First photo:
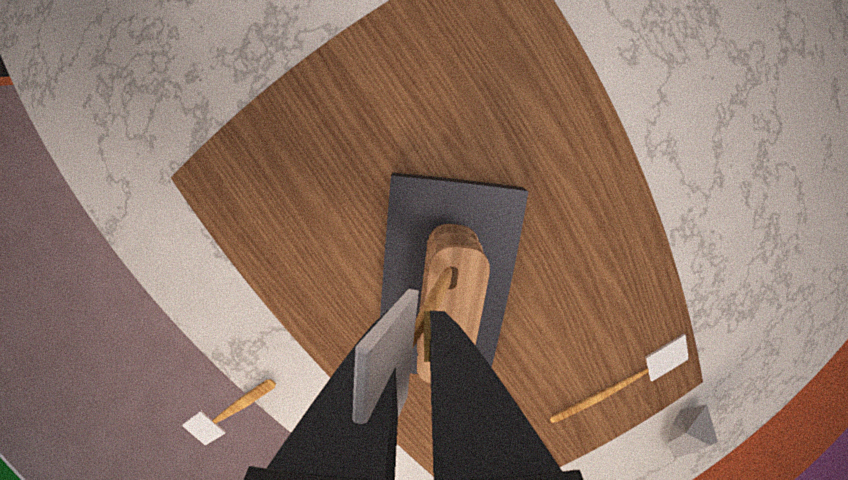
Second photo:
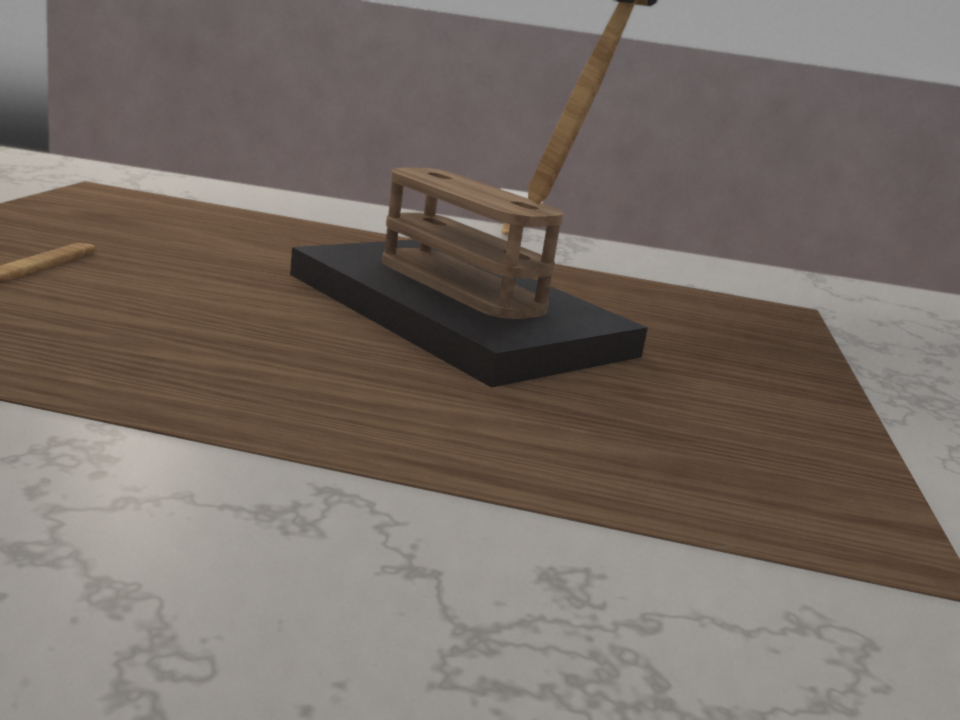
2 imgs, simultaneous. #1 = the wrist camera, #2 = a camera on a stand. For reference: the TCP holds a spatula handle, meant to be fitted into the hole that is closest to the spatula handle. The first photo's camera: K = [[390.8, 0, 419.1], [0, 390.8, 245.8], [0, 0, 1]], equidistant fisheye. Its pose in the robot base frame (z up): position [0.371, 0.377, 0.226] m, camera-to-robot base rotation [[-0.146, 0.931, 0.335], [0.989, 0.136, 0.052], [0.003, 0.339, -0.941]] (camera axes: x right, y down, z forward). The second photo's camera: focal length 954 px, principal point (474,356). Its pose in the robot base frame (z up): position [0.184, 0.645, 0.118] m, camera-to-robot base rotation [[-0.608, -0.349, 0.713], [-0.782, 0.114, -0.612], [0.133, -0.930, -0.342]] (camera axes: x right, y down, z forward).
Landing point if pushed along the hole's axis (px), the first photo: (448,273)
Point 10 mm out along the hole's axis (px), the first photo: (452,286)
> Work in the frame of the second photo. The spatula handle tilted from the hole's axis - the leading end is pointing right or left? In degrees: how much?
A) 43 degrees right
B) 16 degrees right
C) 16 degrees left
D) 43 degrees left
C
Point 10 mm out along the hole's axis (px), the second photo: (528,178)
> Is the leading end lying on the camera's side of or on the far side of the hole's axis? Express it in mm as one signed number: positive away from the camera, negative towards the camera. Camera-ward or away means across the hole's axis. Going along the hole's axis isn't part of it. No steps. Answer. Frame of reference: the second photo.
0
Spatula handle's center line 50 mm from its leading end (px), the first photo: (433,302)
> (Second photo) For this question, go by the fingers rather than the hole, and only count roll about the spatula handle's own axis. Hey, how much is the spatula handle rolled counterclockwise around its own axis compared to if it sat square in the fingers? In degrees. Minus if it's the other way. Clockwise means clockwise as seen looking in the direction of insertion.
-5
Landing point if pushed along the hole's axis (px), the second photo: (532,206)
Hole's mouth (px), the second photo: (524,205)
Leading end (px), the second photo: (533,200)
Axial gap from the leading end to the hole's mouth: 2 mm
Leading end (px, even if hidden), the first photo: (448,275)
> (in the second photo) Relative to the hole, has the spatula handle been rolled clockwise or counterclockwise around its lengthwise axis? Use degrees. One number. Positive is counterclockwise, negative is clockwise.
+1
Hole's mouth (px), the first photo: (451,278)
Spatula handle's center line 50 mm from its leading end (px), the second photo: (593,73)
